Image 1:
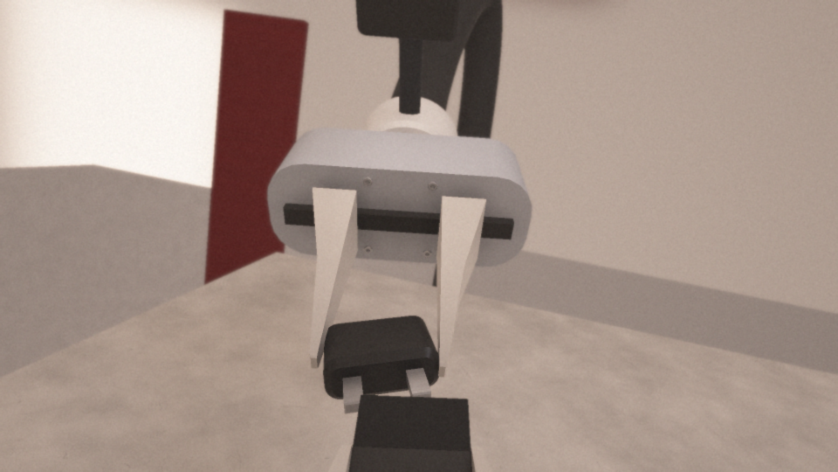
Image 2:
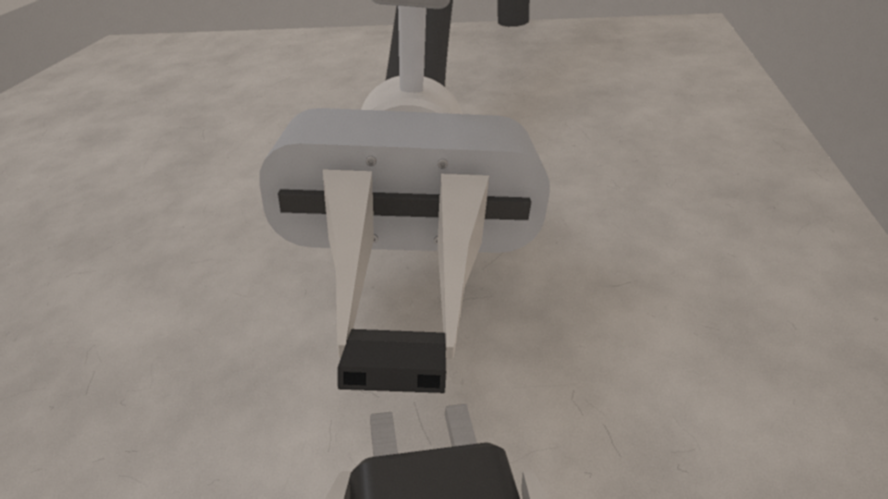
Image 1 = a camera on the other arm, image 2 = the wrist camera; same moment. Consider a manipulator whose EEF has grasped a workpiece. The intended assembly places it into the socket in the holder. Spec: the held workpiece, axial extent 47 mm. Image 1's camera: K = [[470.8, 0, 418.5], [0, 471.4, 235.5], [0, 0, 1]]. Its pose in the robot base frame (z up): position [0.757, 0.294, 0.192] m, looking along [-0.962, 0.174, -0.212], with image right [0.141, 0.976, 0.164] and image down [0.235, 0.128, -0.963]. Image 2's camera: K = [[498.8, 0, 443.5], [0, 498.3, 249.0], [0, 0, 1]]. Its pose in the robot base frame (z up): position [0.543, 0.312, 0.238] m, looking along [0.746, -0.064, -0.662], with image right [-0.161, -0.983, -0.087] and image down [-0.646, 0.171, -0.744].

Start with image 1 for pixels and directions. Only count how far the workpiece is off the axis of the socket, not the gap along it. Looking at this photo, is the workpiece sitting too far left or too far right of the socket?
It's sitting too far left.

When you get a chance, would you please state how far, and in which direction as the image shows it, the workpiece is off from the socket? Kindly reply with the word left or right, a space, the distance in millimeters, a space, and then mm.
left 8.0 mm
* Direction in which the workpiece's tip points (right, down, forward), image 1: [0.17, 0.26, -0.95]

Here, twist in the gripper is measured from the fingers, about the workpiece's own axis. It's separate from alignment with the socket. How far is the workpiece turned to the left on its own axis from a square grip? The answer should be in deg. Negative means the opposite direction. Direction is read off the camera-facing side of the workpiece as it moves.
+6

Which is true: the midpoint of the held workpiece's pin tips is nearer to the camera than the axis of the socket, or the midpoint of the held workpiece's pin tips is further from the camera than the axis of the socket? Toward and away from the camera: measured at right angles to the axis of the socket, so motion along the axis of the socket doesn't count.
Further

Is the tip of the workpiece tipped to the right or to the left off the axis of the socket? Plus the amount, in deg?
11° right
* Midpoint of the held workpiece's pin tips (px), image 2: [418, 411]
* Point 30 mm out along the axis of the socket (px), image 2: [381, 449]
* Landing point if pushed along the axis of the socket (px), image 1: [387, 417]
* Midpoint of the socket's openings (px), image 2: [391, 380]
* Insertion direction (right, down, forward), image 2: [-0.01, -0.31, 0.95]
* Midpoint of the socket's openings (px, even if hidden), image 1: [414, 404]
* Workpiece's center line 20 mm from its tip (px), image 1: [382, 370]

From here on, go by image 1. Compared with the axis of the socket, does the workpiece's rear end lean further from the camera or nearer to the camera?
Further

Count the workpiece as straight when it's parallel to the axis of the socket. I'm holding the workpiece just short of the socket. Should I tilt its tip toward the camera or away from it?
Away from the camera.
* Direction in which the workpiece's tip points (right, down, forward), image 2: [-0.20, -0.62, 0.76]
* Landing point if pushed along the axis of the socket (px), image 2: [419, 401]
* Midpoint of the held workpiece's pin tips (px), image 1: [388, 403]
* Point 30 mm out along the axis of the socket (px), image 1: [417, 330]
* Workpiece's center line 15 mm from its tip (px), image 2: [427, 459]

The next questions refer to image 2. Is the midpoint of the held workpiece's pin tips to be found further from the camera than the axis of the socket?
Yes

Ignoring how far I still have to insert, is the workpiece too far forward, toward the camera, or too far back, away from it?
It's too far back.

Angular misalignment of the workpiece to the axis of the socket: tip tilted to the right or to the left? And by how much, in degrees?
13° left

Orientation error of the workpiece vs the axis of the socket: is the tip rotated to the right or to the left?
Left
